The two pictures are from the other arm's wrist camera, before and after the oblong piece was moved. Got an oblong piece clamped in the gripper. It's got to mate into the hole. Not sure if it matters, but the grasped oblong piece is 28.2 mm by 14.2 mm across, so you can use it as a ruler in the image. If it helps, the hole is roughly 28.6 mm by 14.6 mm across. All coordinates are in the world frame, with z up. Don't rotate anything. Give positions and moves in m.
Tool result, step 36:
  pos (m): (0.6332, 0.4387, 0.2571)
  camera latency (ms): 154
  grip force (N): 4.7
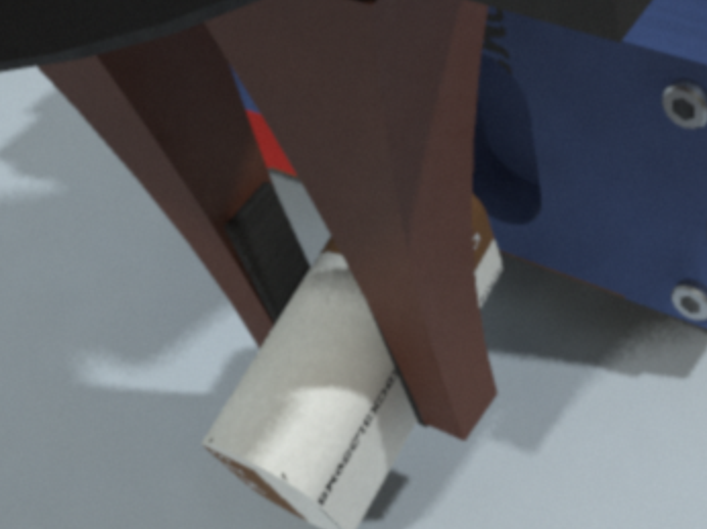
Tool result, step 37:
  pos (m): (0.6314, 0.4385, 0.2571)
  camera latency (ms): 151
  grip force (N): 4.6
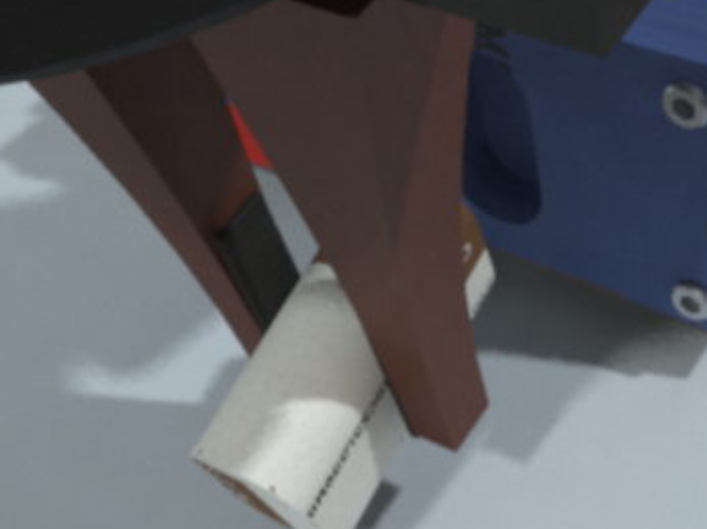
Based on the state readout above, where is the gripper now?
(0.6314, 0.4385, 0.2571)
